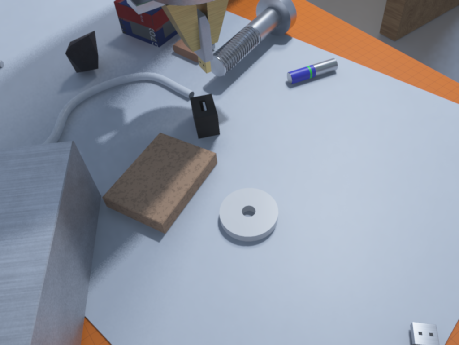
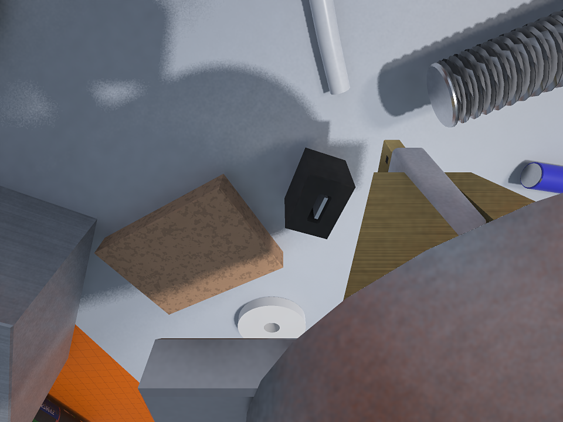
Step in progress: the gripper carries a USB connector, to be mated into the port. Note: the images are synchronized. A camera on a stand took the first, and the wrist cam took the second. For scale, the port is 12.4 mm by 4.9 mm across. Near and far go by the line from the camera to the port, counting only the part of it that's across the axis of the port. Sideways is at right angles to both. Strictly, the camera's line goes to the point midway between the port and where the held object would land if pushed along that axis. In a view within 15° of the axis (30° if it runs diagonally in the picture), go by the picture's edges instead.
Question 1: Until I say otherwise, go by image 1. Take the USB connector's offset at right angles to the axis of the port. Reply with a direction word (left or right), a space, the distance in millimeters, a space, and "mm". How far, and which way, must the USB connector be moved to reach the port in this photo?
left 5.4 mm
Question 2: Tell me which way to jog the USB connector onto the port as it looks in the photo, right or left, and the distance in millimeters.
Left, 5.4 millimeters
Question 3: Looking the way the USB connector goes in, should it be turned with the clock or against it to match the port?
With it
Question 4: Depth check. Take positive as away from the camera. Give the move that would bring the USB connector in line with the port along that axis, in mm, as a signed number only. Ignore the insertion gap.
-29.7
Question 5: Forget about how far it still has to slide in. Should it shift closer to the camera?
Yes
